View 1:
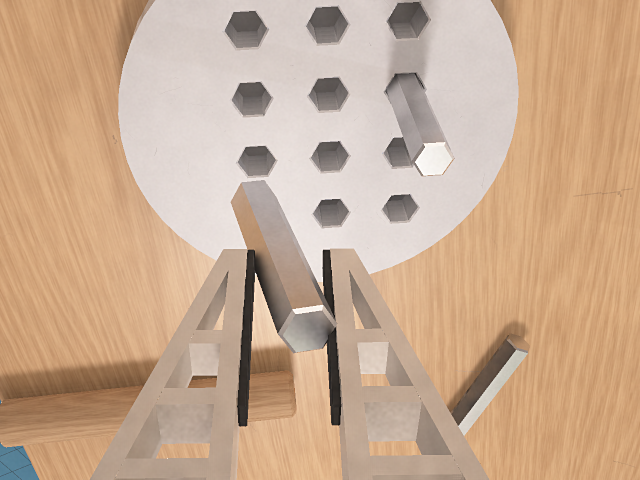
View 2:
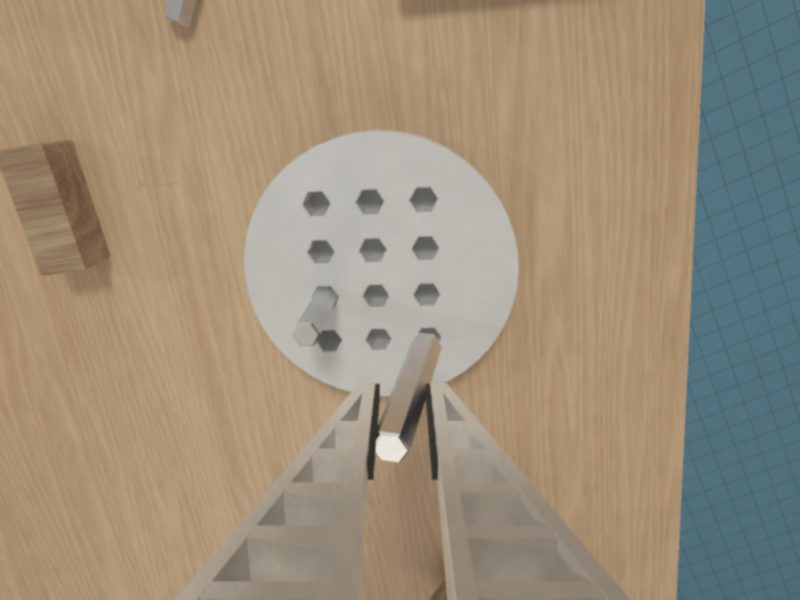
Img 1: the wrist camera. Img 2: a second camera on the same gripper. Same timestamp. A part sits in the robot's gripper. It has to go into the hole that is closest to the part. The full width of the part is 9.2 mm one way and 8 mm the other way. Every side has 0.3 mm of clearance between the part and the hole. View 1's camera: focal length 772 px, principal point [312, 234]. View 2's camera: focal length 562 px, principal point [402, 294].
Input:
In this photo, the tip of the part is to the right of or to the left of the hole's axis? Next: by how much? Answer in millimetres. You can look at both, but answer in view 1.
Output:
Left, 0.1 mm
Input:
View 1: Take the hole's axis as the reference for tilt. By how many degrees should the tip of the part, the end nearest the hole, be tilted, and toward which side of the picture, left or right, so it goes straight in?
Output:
10° to the right
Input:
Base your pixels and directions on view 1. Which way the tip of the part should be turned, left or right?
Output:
It should be turned to the right.
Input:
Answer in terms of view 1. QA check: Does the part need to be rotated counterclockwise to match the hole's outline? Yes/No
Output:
Yes
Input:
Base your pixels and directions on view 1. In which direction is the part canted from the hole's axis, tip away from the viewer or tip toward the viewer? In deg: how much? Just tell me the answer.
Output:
Away, 7°
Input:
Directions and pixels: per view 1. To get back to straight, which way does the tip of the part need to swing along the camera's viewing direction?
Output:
Toward the camera
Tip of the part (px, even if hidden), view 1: [253, 198]
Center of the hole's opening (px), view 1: [251, 99]
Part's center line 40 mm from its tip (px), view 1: [299, 308]
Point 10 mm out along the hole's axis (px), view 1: [251, 117]
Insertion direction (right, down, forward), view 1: [-0.07, -0.57, 0.82]
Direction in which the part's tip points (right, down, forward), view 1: [-0.24, -0.46, 0.85]
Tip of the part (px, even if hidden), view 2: [426, 344]
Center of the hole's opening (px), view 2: [427, 295]
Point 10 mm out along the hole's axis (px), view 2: [426, 304]
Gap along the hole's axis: 45.0 mm
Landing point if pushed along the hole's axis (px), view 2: [427, 294]
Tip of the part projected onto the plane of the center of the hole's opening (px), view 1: [251, 100]
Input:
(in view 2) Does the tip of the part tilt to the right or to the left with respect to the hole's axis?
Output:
Right
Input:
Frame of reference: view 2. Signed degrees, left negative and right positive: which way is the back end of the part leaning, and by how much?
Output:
-10°
